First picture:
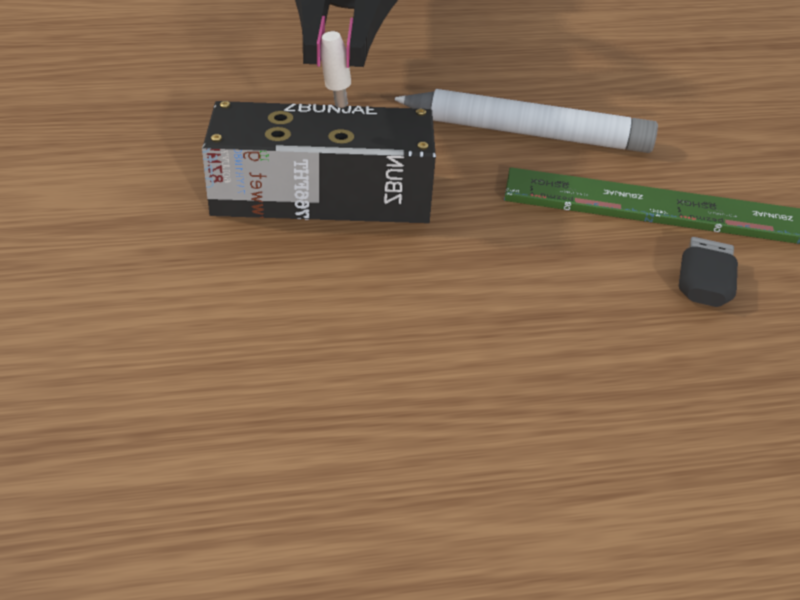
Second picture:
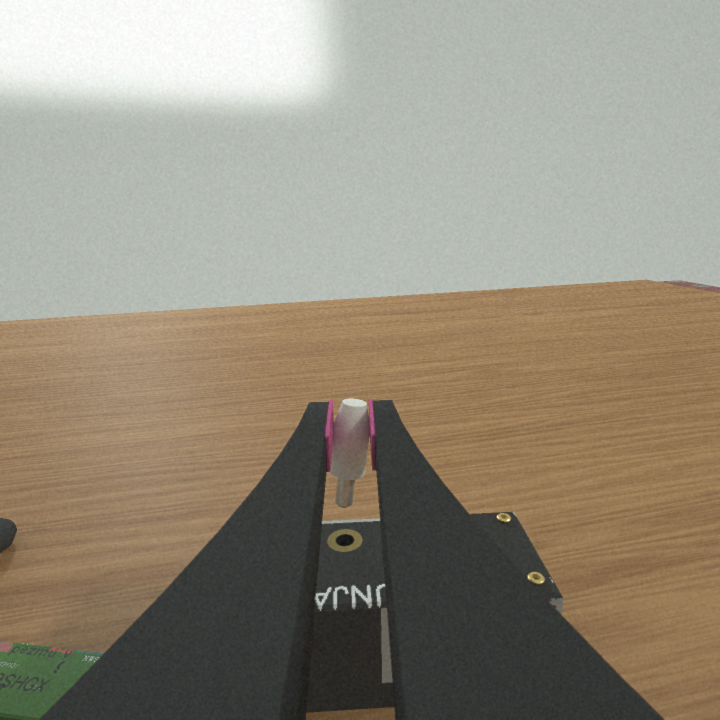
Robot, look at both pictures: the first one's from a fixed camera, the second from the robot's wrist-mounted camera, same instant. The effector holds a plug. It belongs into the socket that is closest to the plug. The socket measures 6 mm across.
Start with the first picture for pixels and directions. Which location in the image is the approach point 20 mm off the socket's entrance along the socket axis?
(341, 95)

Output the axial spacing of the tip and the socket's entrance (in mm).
14.1

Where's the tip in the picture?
(341, 105)

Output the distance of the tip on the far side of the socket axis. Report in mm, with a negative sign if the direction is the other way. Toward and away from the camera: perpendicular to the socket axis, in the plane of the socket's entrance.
+1.7

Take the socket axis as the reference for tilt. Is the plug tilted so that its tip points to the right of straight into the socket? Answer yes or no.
yes

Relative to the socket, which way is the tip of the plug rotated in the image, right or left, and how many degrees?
Right, 8 degrees

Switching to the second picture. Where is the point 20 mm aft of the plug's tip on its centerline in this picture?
(350, 443)

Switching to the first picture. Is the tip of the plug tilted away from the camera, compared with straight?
Yes

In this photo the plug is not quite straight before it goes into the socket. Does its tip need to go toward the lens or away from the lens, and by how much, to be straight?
Toward the lens, 4°

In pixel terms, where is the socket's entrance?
(341, 136)

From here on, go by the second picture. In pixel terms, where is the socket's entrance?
(344, 540)

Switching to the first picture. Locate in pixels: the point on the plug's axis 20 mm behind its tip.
(335, 64)

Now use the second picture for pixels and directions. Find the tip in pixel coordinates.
(343, 504)

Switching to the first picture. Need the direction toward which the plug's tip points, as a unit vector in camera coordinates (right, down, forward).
[0.09, 0.70, 0.71]

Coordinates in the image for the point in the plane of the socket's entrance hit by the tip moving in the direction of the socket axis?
(341, 134)

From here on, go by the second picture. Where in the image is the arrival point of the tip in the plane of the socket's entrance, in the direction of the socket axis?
(345, 543)
